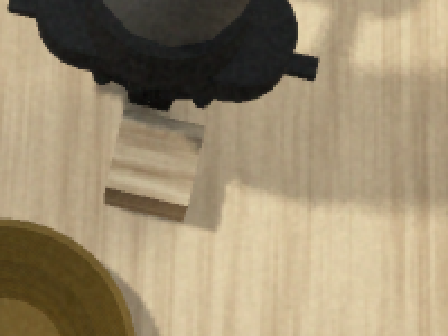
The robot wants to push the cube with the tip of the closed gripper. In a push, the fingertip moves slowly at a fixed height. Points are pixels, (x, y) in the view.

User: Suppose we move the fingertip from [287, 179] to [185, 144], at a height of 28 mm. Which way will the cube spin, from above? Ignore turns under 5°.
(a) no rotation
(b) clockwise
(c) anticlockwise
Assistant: c
